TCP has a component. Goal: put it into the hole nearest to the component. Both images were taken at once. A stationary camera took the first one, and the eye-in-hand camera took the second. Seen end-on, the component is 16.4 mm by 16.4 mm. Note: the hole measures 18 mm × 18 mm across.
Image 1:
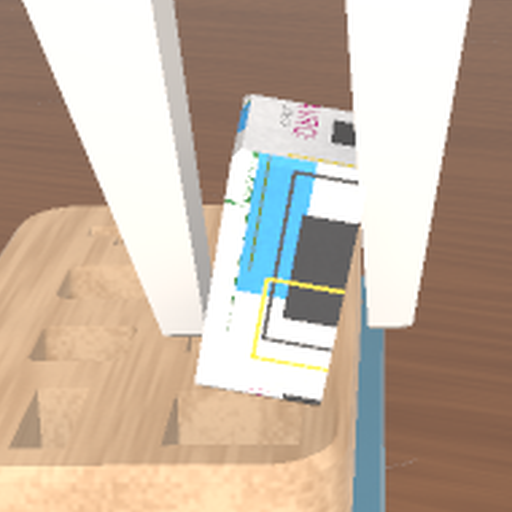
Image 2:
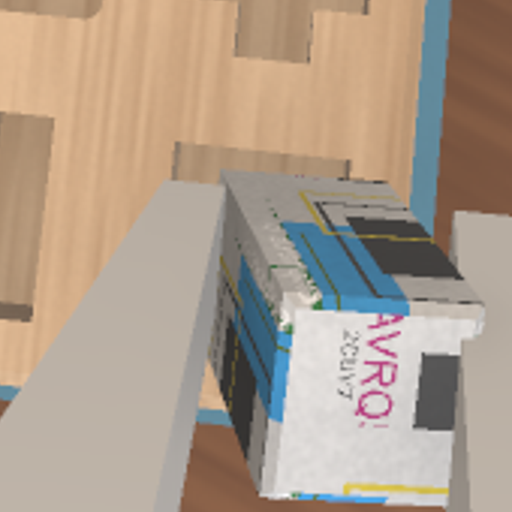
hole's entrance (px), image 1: [235, 417]
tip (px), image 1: [261, 363]
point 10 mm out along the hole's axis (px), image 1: [232, 347]
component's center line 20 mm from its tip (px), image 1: [286, 236]
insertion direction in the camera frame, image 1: [0.03, 0.94, 0.34]
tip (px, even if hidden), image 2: [292, 256]
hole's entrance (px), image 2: [254, 242]
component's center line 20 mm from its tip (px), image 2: [335, 333]
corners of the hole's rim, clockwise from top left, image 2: [174, 141], [351, 160], [335, 345], [156, 324]
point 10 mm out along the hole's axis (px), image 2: [252, 250]
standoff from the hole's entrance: 7.9 mm
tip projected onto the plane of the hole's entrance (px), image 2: [291, 249]
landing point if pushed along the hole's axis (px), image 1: [263, 417]
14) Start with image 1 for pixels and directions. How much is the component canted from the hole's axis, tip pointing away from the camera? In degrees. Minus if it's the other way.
14
